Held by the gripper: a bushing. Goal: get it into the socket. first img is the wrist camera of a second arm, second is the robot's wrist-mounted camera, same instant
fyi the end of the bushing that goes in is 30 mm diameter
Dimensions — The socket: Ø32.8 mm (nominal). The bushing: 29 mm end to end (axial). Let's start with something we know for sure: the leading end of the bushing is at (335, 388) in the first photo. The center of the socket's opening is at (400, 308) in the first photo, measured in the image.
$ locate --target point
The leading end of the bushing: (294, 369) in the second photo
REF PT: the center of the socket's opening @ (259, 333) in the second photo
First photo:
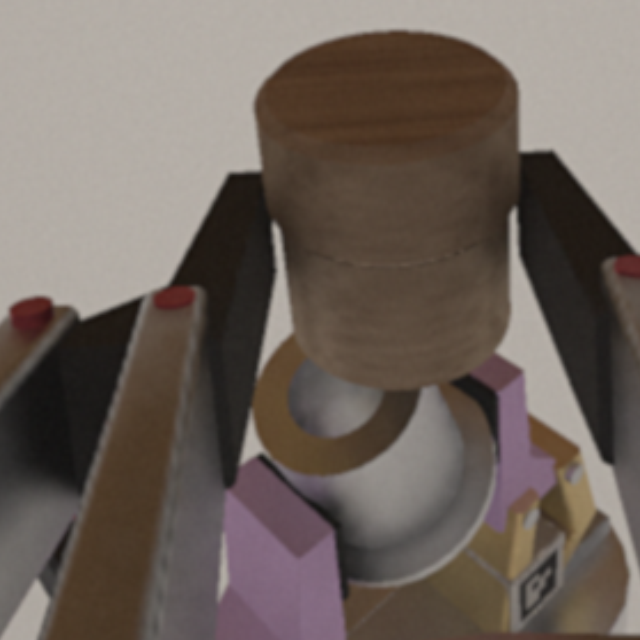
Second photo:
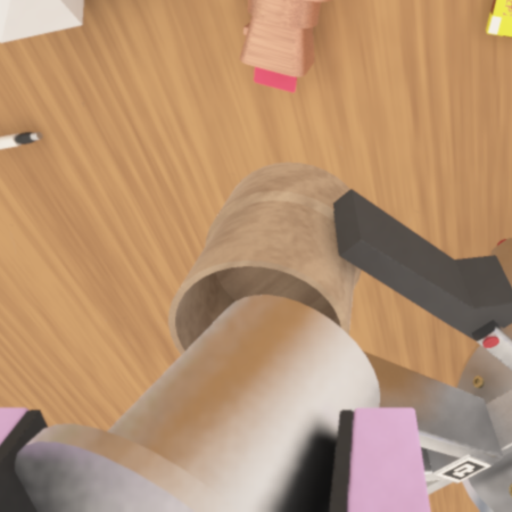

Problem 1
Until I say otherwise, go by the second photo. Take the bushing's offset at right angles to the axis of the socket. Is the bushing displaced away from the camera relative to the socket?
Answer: No
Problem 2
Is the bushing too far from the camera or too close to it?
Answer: Too close to the camera, by 8.8 mm.
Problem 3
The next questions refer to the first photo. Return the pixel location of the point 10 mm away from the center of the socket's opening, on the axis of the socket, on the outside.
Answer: (403, 355)
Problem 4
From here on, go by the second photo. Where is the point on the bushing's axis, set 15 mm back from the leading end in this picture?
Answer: (238, 454)
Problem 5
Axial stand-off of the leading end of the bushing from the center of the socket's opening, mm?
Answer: 14.0 mm
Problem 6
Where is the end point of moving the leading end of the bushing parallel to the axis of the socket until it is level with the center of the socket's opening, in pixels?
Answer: (308, 309)
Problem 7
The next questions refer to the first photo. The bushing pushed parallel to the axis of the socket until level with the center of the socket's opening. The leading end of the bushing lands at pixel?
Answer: (328, 322)
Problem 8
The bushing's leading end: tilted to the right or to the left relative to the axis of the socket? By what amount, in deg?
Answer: 15.1° left
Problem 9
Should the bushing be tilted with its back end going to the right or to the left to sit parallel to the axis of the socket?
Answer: left
